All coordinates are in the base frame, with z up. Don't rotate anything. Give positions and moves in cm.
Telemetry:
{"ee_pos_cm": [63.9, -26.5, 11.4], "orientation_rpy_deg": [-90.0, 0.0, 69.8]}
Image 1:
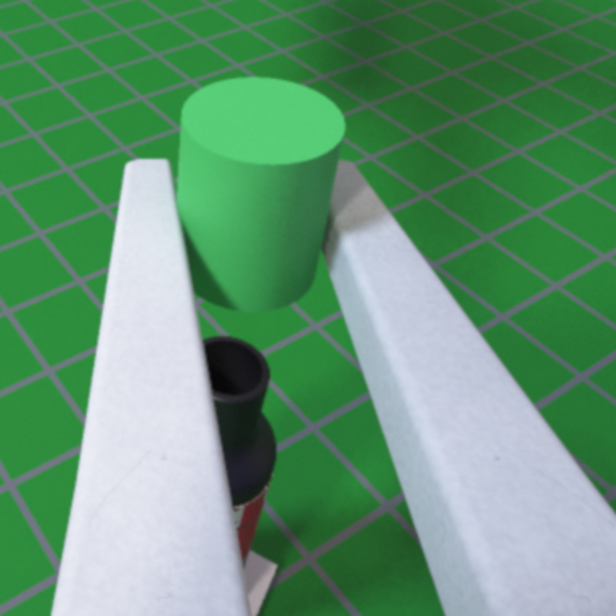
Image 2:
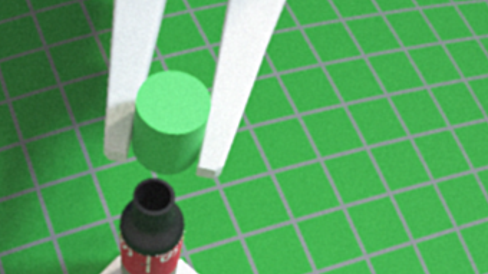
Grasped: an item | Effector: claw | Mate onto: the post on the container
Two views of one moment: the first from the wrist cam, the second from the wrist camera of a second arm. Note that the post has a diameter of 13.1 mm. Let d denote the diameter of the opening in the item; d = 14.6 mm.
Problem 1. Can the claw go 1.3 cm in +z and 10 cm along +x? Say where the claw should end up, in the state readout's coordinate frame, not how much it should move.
[73.9, -26.5, 12.7]

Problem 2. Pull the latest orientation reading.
[-90.0, 0.0, 69.8]

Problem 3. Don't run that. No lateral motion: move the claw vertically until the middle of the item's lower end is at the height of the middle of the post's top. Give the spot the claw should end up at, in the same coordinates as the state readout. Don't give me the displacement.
[63.9, -26.5, 8.8]
